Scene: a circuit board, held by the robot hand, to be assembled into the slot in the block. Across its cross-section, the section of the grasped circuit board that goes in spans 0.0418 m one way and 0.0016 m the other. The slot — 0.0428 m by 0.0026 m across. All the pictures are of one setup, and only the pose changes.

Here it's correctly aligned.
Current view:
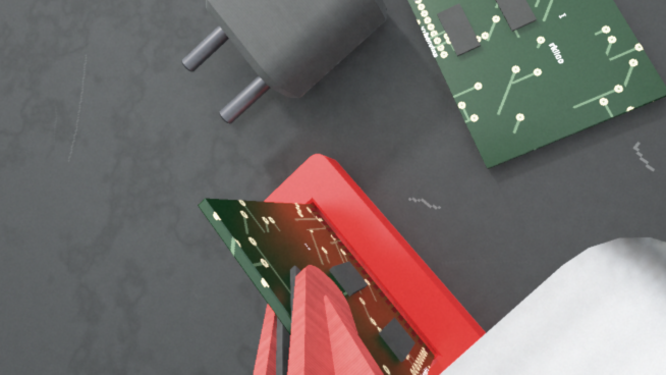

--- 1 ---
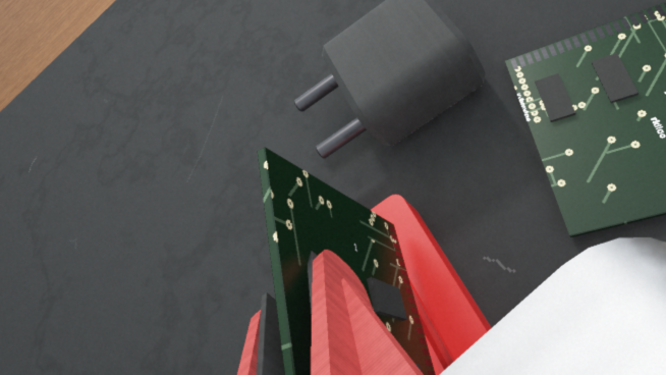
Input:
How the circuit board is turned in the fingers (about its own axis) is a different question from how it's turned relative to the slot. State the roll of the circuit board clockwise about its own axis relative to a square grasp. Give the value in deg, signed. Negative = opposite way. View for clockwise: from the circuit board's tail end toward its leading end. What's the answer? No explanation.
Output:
22

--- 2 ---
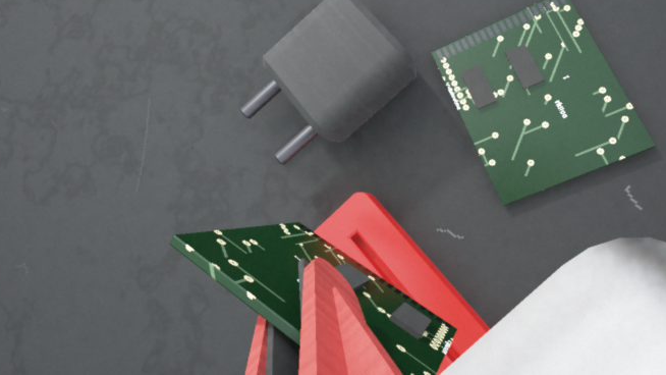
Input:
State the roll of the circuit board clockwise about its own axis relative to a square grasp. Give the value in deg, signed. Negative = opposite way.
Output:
-18

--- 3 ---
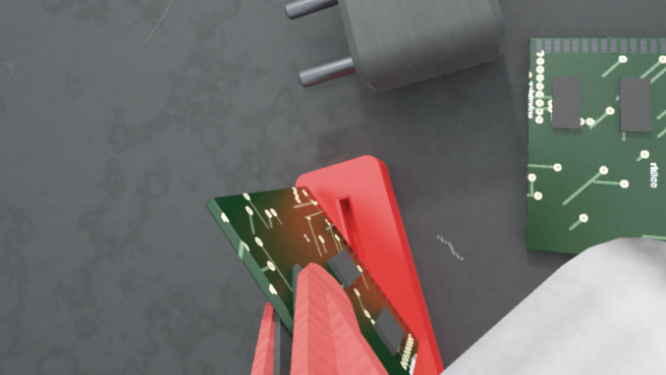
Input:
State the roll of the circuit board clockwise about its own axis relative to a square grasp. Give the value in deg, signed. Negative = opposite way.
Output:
5

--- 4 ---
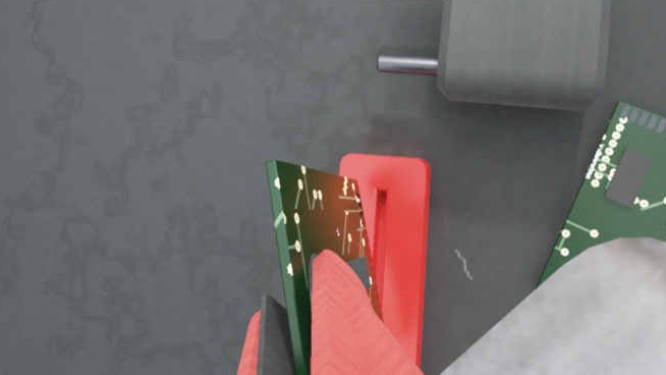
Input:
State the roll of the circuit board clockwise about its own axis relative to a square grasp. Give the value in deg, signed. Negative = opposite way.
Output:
31

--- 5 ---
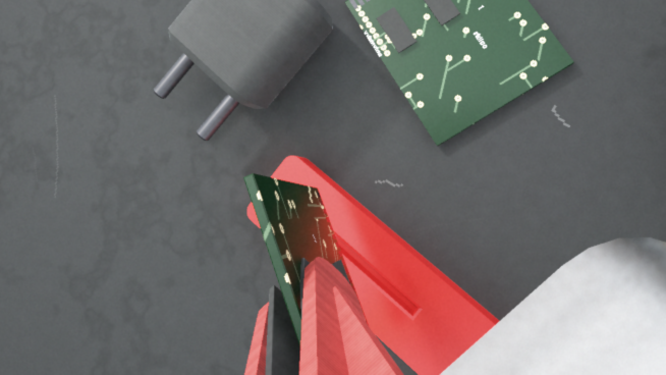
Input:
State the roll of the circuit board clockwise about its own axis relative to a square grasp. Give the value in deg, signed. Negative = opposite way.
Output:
21
